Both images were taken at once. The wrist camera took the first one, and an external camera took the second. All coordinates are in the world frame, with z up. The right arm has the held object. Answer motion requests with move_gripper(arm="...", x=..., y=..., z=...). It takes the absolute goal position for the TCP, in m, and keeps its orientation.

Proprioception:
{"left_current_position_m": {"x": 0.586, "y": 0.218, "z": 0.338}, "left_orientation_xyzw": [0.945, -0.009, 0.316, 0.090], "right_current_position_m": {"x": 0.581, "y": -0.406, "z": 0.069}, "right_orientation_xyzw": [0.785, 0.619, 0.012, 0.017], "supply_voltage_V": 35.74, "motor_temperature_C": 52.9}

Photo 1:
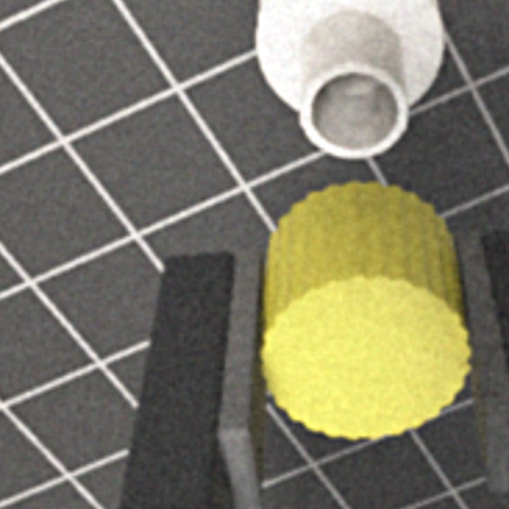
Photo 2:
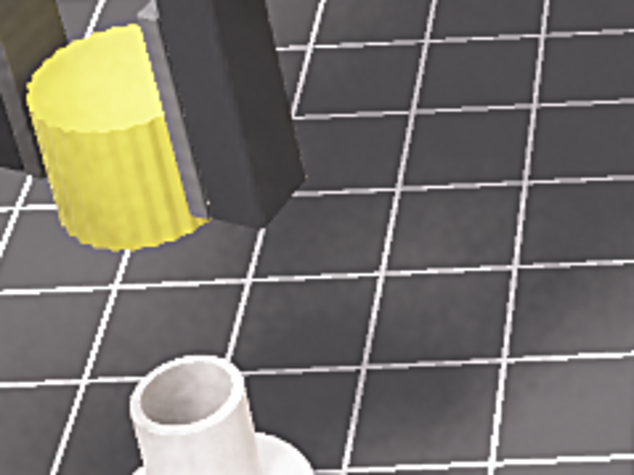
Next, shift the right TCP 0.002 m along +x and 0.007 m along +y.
move_gripper(arm="right", x=0.583, y=-0.399, z=0.069)

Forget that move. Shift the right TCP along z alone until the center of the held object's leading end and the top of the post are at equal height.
move_gripper(arm="right", x=0.581, y=-0.406, z=0.040)
